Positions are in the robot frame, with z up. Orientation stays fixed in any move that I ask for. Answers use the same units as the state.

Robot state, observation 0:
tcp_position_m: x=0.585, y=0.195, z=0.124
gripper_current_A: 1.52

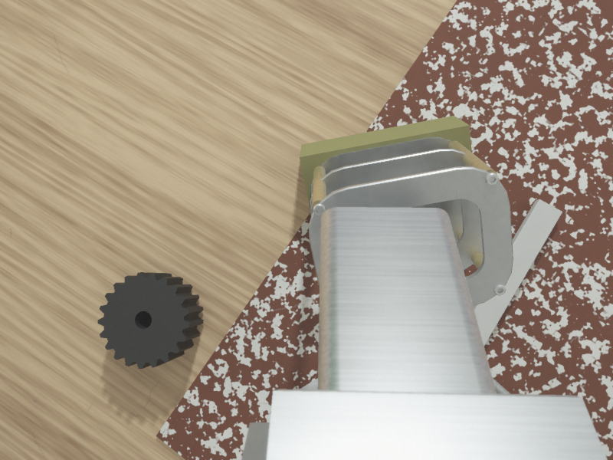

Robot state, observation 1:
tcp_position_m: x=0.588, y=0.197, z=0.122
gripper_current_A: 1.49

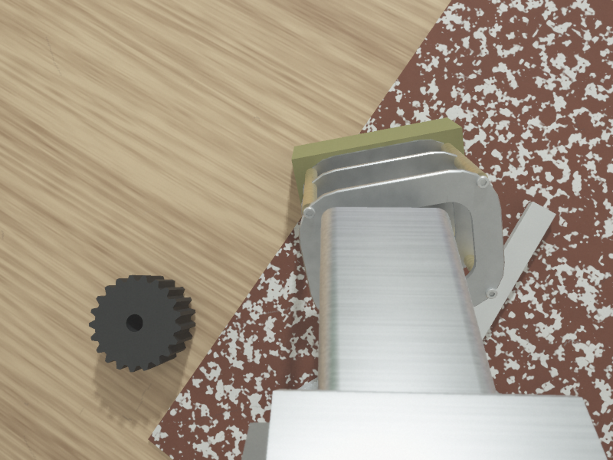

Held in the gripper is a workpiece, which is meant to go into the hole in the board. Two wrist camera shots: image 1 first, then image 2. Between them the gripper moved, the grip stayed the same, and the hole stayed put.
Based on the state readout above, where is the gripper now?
x=0.588, y=0.197, z=0.122

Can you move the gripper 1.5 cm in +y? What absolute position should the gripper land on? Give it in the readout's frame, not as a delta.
x=0.588, y=0.212, z=0.122
